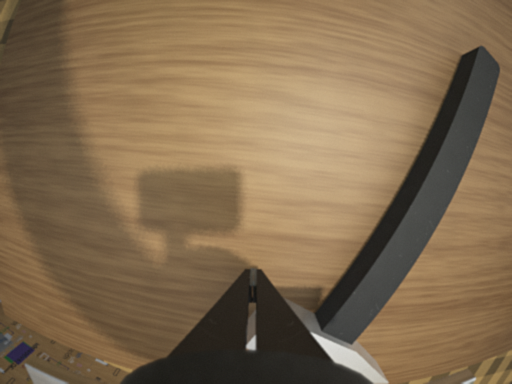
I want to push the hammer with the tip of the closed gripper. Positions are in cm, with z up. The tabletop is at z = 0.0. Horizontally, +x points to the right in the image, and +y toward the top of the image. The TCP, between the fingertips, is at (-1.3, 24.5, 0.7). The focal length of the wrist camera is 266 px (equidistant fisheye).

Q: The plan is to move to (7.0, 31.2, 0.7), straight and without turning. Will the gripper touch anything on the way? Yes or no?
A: No

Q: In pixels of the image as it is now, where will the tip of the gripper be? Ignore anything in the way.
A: (390, 165)

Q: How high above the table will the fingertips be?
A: 0.7 cm
